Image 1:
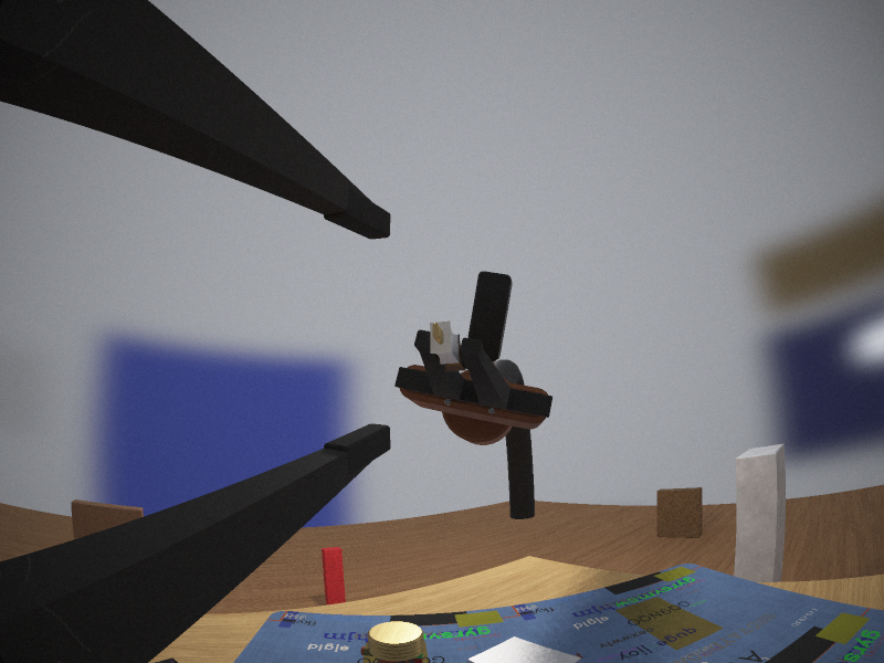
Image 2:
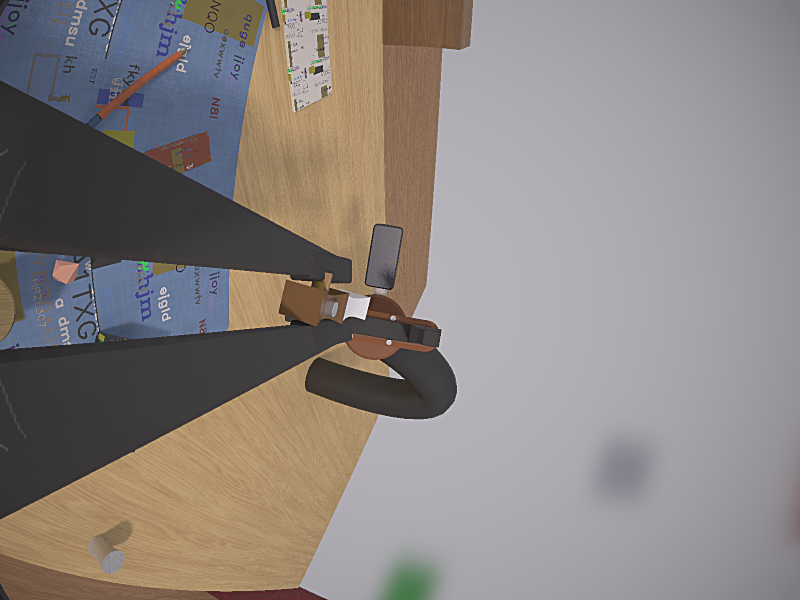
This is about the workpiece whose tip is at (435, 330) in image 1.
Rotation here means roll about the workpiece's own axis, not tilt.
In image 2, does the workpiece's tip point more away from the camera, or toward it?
Away
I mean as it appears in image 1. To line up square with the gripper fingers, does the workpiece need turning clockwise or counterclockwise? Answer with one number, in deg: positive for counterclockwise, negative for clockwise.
-15
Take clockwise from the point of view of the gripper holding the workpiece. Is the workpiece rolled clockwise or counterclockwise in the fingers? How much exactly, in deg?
15° clockwise
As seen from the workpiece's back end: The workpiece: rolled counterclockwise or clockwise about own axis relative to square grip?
Clockwise
